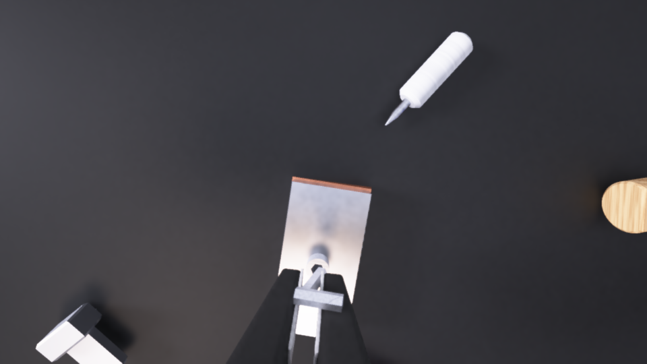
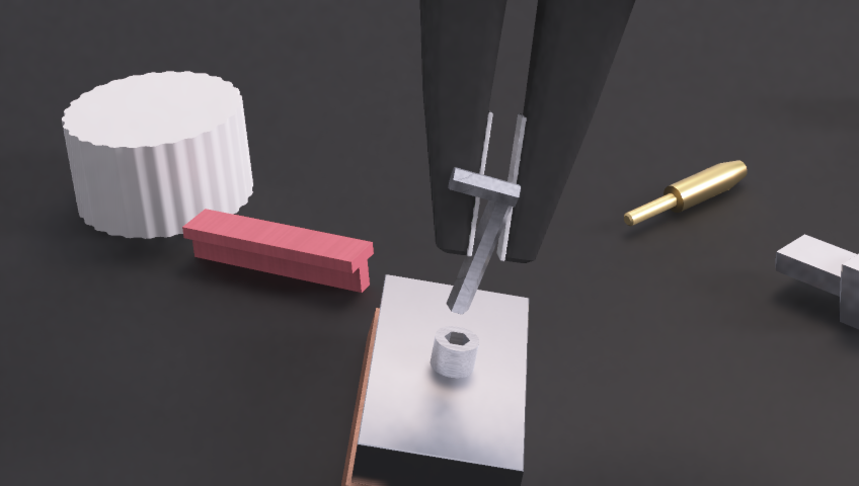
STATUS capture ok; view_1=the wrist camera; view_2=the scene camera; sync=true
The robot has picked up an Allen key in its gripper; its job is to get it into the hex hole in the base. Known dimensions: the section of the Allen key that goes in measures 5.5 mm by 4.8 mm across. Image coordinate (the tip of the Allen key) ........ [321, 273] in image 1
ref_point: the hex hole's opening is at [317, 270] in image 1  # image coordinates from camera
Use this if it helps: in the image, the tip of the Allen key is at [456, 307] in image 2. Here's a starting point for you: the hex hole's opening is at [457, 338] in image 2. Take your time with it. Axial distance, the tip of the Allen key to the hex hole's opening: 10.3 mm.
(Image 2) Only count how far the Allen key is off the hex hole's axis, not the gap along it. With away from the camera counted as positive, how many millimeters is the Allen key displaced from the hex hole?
-3 mm
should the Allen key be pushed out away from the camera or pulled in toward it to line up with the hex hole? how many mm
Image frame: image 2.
pushed out away from the camera, 3 mm
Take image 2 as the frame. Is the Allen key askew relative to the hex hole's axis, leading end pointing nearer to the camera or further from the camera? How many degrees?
8° further
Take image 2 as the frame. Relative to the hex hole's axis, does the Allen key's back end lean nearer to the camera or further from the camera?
Nearer
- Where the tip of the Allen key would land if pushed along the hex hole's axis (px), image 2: [449, 344]
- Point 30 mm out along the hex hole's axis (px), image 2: [478, 229]
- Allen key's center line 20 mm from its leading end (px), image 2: [483, 243]
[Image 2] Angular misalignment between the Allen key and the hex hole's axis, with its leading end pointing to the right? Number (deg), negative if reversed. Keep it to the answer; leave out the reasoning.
-9
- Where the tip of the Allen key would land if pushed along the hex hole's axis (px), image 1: [321, 264]
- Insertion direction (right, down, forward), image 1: [0.04, -0.12, 0.99]
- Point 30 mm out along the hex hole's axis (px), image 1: [314, 300]
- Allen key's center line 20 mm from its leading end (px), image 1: [312, 284]
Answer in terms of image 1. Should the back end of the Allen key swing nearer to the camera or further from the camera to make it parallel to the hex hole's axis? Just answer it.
Further
